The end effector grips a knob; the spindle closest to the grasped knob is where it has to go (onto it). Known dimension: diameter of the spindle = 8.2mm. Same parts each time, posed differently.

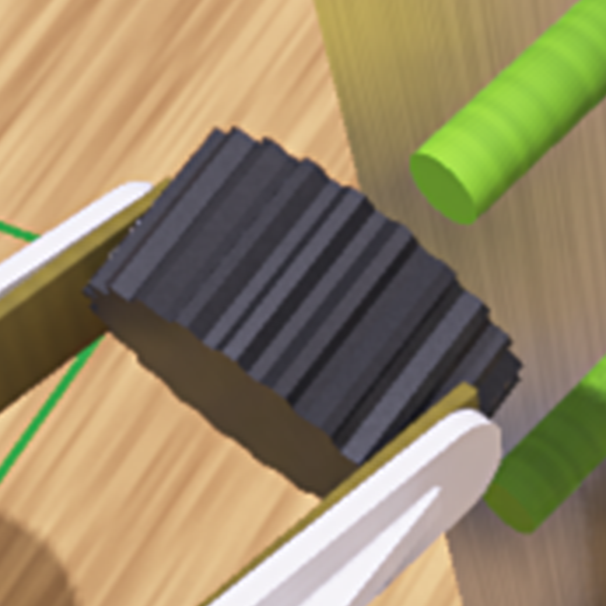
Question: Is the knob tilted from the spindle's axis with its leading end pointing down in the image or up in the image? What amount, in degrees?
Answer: up, 8°
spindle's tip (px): (442,189)

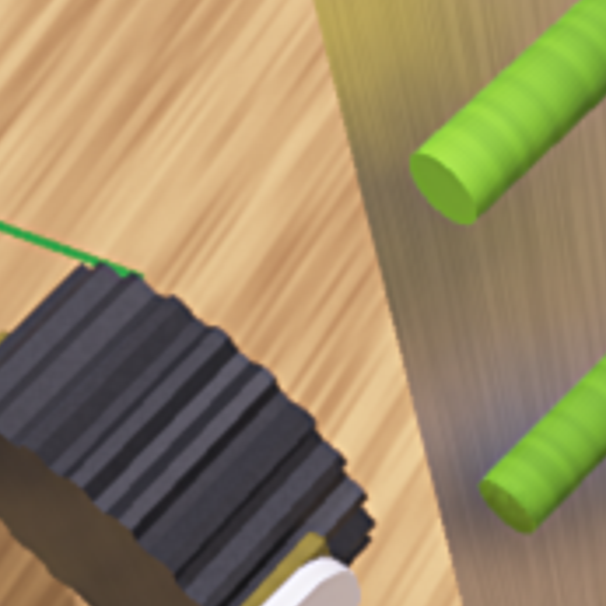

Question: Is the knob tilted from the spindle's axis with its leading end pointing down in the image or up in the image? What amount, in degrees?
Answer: up, 3°
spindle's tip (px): (442,189)

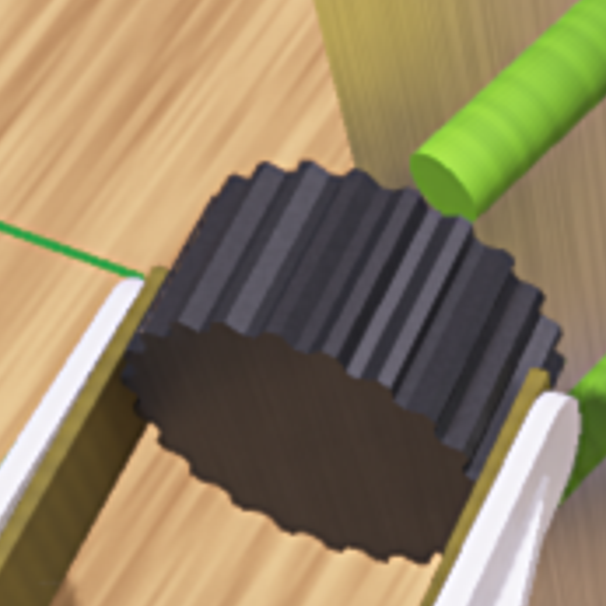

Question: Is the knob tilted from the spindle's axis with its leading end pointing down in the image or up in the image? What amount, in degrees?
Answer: up, 16°
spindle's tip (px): (442,189)

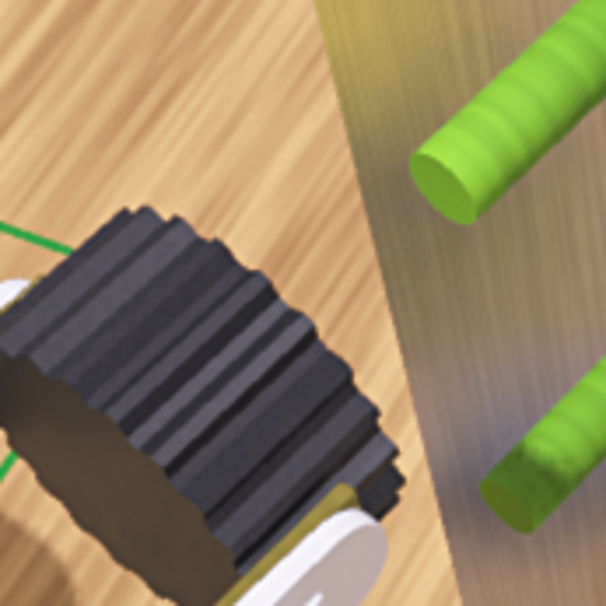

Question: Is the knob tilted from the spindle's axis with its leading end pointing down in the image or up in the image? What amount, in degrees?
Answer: 0°
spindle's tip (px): (442,189)

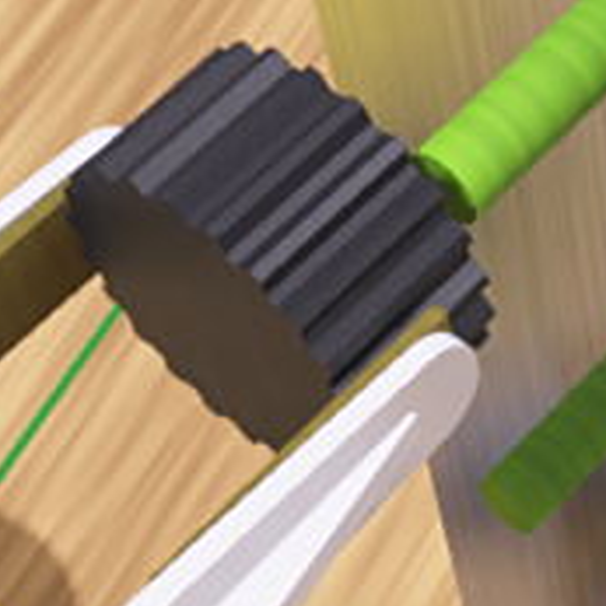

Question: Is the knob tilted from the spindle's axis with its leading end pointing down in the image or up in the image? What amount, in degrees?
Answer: 0°
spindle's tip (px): (442,189)

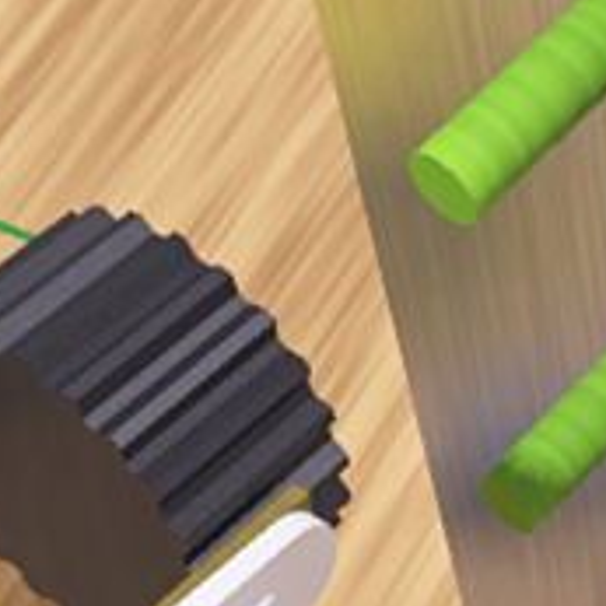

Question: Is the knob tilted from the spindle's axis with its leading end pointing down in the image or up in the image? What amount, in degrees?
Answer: down, 3°
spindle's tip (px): (442,189)

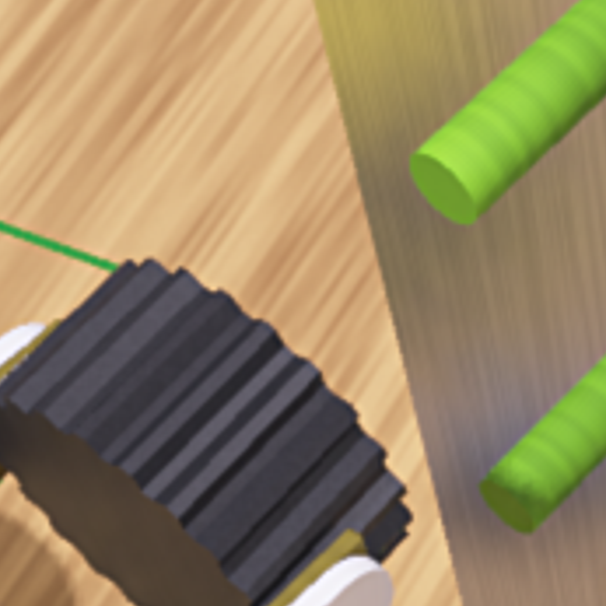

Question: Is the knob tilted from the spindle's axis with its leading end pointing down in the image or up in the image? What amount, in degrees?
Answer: up, 2°
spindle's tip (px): (442,189)

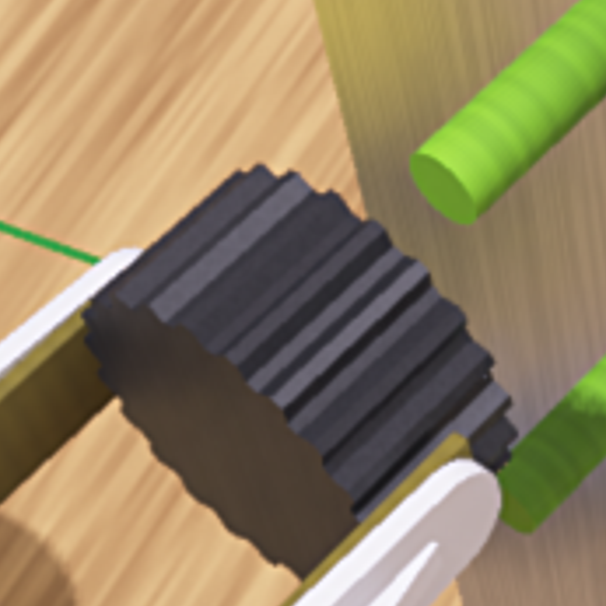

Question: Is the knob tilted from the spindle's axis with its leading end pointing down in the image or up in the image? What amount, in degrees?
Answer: 0°
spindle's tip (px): (442,189)
